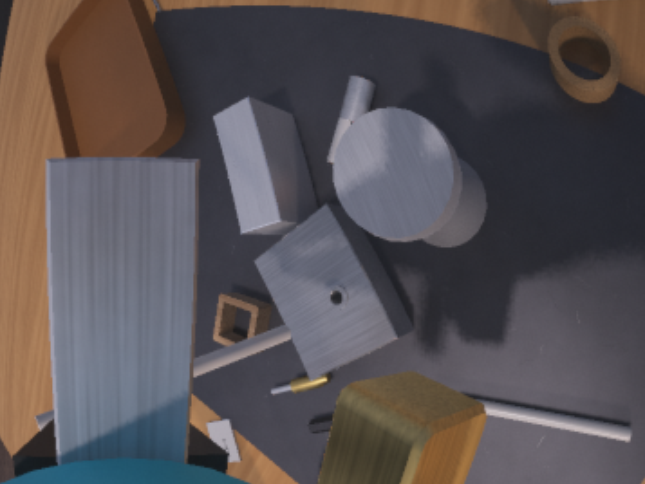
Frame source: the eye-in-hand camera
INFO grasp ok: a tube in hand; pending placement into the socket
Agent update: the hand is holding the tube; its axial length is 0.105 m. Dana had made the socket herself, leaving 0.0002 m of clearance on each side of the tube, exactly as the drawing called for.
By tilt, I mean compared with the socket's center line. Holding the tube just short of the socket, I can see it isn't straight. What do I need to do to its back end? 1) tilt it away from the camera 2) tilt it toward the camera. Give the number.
2
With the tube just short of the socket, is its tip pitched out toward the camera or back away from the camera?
Out toward the camera
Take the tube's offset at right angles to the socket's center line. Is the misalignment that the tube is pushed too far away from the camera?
Yes
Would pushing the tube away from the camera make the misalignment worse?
Yes
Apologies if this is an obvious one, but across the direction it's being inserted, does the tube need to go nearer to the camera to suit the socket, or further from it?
nearer
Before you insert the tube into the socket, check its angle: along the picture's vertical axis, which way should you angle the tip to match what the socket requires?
Down
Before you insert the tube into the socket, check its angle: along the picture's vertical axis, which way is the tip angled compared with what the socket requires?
Up
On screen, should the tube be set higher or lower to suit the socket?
higher
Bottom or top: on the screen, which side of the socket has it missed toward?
bottom
